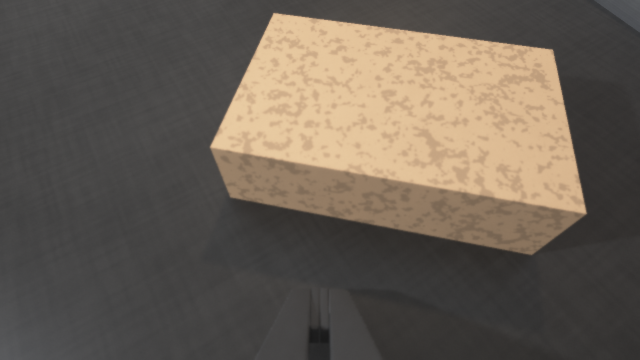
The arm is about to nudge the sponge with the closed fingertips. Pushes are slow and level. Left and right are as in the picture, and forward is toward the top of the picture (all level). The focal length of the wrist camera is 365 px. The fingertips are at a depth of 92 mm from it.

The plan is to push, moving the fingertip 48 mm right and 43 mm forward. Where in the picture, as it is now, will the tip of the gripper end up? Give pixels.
(473, 155)

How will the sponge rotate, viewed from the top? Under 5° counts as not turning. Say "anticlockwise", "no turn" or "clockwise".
anticlockwise
